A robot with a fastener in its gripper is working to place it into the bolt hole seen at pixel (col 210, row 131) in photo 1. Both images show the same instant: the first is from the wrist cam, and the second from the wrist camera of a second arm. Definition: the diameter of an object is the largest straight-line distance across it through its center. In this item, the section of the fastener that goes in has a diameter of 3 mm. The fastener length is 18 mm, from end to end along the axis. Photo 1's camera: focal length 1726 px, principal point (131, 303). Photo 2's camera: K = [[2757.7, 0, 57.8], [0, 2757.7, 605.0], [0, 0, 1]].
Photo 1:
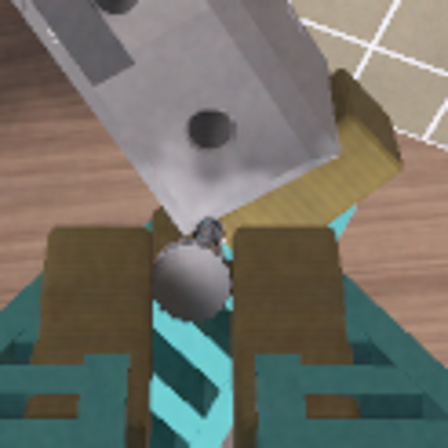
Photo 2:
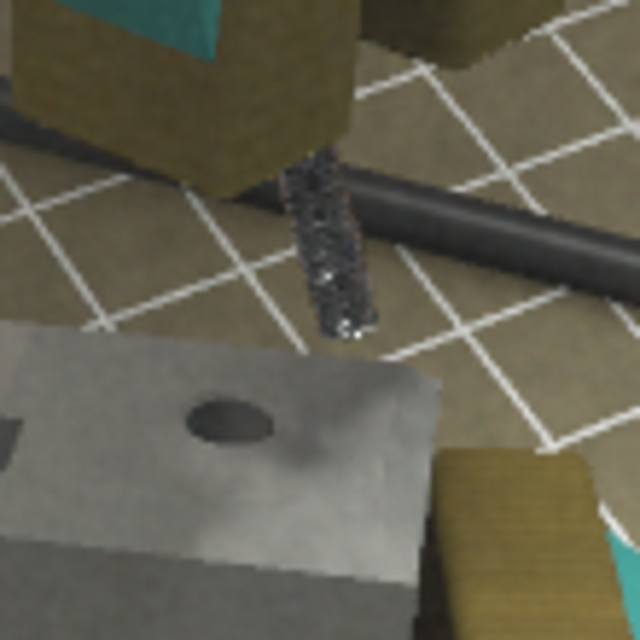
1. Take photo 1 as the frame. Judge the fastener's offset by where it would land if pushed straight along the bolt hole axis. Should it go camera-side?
Yes.

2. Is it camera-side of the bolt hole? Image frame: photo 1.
No.

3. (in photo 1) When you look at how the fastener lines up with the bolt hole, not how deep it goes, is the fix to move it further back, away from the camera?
No

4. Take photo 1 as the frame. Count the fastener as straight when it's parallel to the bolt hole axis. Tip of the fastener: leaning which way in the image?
Right

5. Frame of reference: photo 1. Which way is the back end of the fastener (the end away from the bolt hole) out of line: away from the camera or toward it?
Toward it

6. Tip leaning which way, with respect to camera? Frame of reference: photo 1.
Away from the camera.

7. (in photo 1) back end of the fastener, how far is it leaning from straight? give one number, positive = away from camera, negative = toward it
-17°
